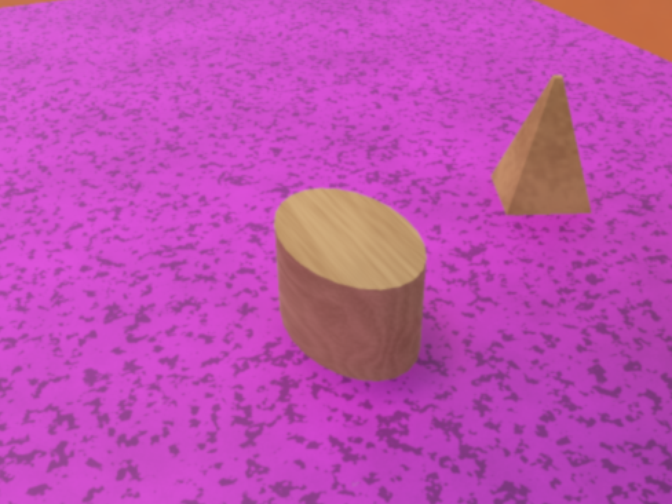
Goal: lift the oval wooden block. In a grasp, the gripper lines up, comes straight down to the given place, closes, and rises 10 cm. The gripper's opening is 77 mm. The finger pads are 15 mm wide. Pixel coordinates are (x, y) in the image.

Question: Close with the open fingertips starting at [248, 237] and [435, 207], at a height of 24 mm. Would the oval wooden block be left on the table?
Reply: Yes
